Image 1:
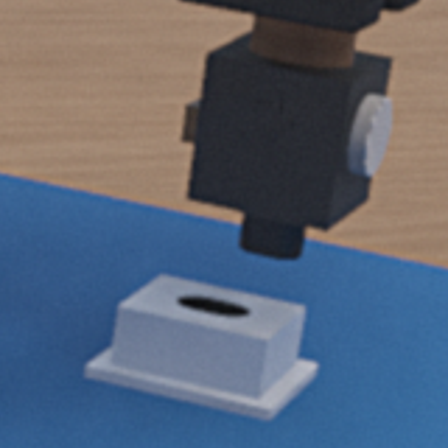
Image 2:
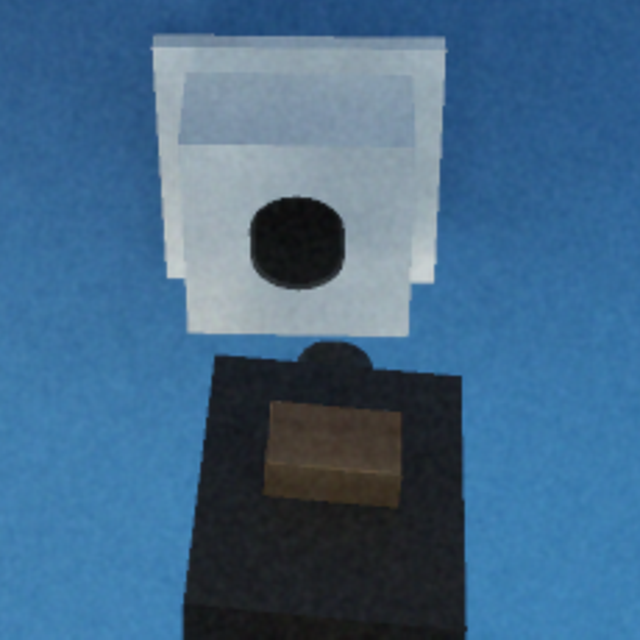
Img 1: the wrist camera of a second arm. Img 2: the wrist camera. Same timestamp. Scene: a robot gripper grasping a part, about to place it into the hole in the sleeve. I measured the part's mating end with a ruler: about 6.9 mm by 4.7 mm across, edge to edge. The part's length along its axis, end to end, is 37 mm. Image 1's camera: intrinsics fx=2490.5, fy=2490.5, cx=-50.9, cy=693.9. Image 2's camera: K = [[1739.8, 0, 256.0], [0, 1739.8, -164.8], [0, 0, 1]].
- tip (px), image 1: (270,251)
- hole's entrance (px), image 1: (213,306)
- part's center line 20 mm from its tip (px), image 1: (299,60)
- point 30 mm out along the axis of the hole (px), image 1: (258,19)
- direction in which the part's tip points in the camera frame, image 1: [-0.09, 0.88, 0.47]
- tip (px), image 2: (333,377)
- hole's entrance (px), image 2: (297,244)
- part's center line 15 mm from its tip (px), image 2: (321,606)
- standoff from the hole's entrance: 6.4 mm
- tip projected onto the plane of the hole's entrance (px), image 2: (333,295)
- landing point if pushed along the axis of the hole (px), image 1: (260,310)
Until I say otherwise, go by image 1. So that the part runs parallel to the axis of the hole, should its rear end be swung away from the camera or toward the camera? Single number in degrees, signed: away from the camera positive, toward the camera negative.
+2
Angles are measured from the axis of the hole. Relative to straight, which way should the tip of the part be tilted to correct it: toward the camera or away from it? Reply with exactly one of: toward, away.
toward
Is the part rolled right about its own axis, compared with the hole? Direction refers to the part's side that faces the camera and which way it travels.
no
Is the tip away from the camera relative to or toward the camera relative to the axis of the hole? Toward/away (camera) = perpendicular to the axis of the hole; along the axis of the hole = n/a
away
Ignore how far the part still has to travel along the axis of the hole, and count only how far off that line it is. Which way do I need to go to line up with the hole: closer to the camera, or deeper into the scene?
Closer to the camera.
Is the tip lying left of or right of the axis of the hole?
right
